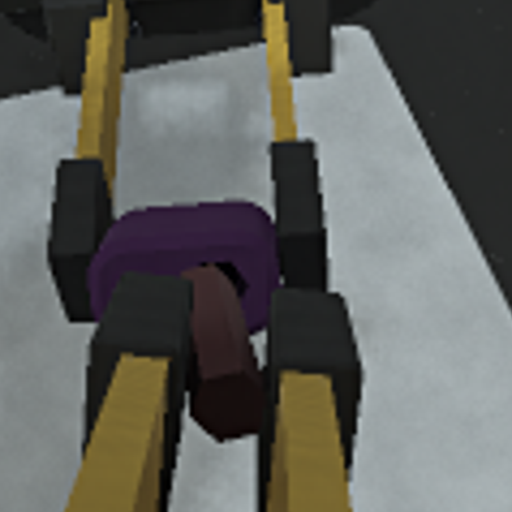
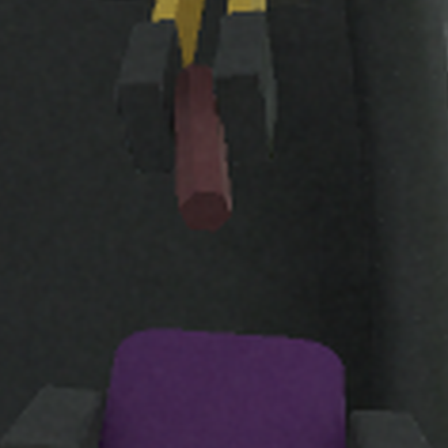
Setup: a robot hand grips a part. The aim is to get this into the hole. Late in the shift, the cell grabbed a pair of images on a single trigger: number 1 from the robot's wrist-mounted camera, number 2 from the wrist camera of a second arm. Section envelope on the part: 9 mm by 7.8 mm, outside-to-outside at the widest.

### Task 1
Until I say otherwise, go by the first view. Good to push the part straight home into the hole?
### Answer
Not yet. Swing the part's tail end 7° to the left, pivoting on its tip. Turn it 7° clockwise, as seen from its tail end. Shift the part 2.1 mm to the right and 7.0 mm away from the viewer. Then slide it straight in.
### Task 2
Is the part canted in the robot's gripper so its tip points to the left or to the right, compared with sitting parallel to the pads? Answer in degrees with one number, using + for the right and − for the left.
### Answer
-7
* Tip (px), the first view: (203, 292)
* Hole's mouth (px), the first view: (218, 287)
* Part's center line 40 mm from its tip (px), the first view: (228, 398)
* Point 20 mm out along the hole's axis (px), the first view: (213, 324)
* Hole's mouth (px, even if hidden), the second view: (187, 366)
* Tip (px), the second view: (205, 211)
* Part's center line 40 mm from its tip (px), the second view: (197, 89)
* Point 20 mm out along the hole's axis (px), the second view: (198, 275)
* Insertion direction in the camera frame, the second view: [-0.01, 0.64, -0.77]
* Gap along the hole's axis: 27.7 mm
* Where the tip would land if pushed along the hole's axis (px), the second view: (190, 331)
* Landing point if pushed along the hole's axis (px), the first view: (212, 246)
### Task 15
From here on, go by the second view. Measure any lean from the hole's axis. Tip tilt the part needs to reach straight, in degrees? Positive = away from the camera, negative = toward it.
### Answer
+2°
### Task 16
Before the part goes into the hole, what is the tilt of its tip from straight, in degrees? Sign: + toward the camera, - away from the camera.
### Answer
+2°
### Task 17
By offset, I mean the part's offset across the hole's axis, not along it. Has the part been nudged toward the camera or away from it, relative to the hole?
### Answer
Toward it
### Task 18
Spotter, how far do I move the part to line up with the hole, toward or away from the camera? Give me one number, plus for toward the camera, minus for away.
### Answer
-7.3 mm
